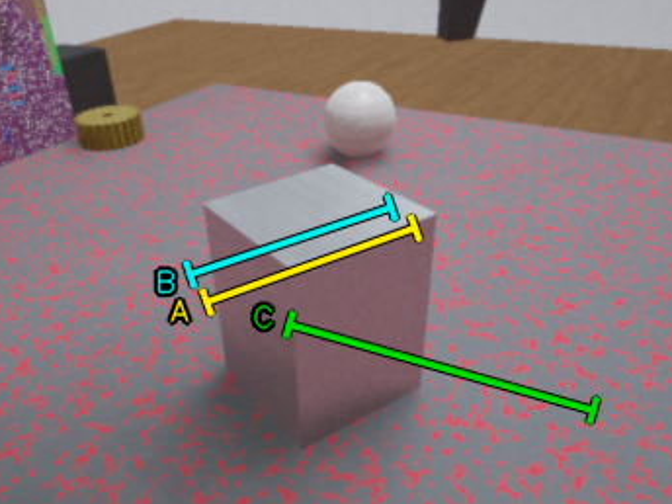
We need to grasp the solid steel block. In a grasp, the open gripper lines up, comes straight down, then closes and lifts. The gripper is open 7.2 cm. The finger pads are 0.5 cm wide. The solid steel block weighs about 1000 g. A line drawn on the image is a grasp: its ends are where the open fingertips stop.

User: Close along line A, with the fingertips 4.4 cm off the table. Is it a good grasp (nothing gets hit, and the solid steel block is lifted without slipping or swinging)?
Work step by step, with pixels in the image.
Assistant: Open fingertips: (206, 302) and (414, 227)
Way in: clear.
The fingers overlap it by 1.7 cm from their tips.
Width at the pads: 4.6 cm
Once gripped, the pads press on it head-on.
Weight: about 1000 g
Center of mass: (317, 300), 0.1 cm horizontally from the middle of where it's gripped
The pads can hold that.
Answer: Yes.
